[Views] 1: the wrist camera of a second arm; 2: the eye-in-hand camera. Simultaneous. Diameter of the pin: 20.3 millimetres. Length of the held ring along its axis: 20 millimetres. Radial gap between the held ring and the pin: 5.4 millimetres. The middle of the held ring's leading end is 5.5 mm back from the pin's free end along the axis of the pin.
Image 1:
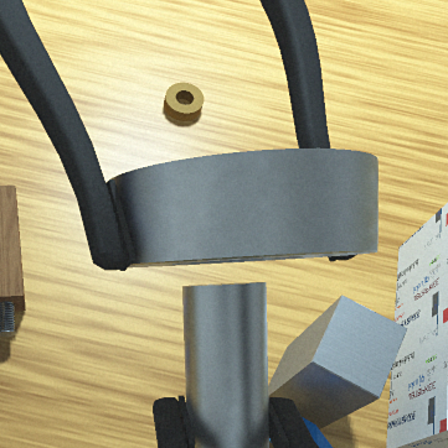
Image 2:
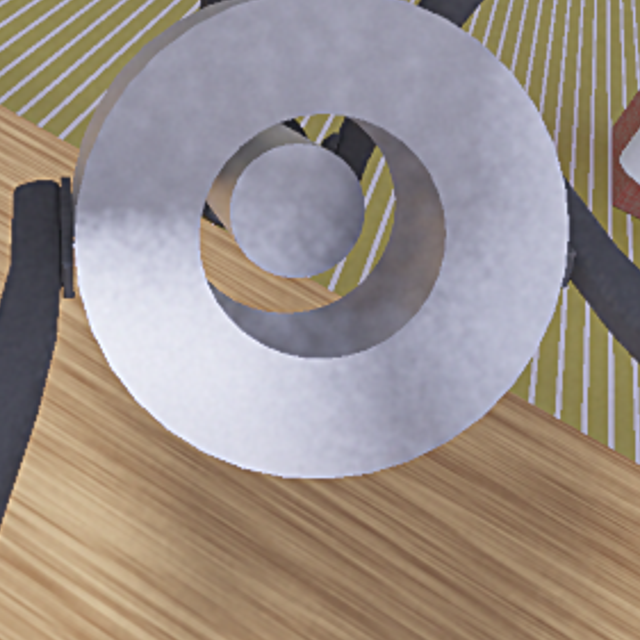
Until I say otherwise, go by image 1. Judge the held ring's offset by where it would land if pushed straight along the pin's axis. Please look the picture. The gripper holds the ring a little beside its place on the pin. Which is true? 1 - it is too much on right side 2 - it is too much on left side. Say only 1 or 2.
1
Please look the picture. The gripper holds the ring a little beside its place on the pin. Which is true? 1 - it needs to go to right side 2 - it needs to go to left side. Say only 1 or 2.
2
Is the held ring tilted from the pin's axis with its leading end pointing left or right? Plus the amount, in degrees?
0°
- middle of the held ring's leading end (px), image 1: (236, 260)
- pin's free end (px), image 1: (223, 284)
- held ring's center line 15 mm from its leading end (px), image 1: (235, 198)
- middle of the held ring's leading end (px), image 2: (287, 206)
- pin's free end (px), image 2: (297, 211)
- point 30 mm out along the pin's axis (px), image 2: (353, 260)
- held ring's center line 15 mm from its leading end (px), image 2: (313, 229)
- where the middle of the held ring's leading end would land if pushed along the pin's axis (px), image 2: (279, 199)
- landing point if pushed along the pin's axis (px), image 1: (237, 283)
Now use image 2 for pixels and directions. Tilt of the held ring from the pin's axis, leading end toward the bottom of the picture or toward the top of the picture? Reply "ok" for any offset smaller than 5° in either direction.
ok
